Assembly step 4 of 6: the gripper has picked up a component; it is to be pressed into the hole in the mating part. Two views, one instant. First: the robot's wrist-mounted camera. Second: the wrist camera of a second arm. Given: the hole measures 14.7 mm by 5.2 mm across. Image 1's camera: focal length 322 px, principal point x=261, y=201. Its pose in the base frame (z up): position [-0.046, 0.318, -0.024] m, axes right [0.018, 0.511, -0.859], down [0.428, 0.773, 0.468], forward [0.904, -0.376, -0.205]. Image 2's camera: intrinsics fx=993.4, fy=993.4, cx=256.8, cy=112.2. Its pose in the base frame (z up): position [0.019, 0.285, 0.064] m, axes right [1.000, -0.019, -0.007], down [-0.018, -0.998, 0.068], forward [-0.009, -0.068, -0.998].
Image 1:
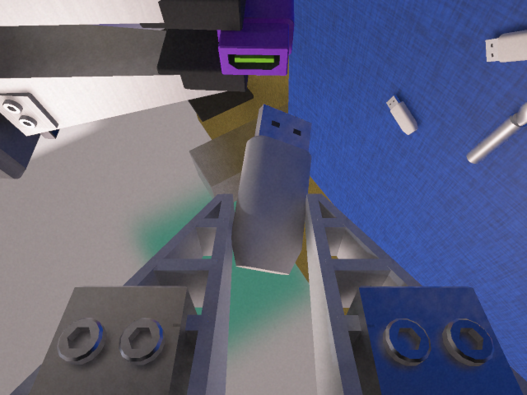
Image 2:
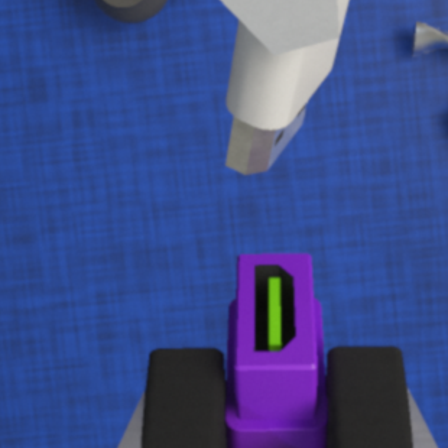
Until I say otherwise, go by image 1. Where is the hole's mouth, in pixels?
x=254, y=62

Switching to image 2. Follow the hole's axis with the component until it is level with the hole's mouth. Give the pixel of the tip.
x=270, y=257

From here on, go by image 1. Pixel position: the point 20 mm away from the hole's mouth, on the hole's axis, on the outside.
x=250, y=117

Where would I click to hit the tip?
x=284, y=116

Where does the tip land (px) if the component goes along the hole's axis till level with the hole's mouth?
x=284, y=61

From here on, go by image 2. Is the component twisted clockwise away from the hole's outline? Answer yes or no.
Yes

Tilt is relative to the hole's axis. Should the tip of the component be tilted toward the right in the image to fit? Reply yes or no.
yes

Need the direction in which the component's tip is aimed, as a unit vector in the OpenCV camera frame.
[-0.14, 0.72, 0.67]

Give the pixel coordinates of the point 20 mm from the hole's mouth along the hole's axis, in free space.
x=273, y=186

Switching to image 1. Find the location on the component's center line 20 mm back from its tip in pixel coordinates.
x=274, y=189

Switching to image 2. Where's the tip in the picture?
x=268, y=140

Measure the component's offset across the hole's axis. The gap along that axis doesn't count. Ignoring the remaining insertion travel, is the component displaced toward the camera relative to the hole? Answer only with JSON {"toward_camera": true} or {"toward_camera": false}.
{"toward_camera": false}

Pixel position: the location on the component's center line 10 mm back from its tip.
x=281, y=79

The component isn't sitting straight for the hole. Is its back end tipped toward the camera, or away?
Toward

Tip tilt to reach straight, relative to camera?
6° toward the camera.

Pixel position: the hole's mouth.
x=274, y=306

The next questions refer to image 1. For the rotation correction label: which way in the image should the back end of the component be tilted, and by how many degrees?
Right, 6°
